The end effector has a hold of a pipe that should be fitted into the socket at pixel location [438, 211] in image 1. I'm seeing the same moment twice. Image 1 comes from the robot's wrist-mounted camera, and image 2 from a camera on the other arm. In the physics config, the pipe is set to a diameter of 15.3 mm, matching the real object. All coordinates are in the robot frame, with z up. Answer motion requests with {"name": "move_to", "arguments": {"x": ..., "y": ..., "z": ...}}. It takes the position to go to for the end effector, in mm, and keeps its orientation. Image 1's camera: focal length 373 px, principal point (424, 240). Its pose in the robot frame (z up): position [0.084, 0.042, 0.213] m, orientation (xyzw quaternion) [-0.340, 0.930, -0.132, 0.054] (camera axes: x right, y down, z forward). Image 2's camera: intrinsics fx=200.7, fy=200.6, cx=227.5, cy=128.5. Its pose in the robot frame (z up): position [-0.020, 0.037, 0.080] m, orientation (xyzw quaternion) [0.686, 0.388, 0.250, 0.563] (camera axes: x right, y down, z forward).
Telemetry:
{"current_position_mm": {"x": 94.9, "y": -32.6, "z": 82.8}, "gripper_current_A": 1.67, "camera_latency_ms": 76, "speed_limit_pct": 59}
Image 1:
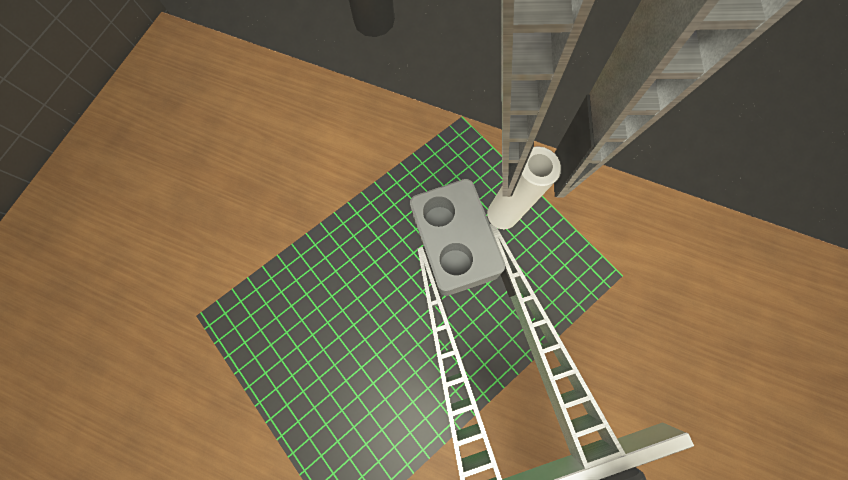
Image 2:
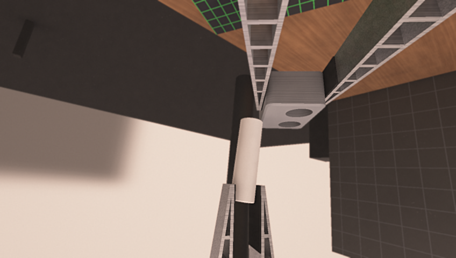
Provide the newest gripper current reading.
1.67 A
